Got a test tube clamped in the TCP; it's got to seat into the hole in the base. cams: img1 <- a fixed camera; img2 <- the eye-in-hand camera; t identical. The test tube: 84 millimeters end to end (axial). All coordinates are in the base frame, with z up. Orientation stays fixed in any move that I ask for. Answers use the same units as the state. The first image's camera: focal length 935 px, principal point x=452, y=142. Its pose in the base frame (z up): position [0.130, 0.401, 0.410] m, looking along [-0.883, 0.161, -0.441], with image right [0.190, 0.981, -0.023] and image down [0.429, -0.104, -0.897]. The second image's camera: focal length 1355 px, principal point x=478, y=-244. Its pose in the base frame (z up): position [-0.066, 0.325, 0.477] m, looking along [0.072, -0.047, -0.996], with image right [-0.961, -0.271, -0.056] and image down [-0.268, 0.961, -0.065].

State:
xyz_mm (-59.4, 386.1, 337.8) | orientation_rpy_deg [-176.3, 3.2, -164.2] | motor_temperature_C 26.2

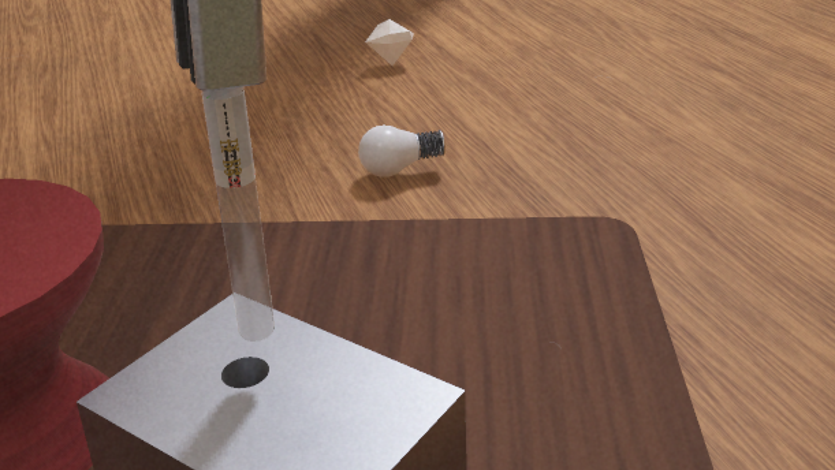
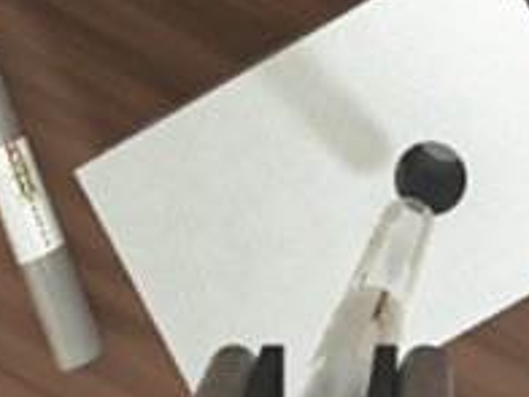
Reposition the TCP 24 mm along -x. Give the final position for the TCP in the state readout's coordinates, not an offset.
(-83.4, 386.1, 337.8)
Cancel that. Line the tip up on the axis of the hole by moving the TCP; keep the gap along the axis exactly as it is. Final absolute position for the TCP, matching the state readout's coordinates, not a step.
(-60.5, 381.8, 337.8)
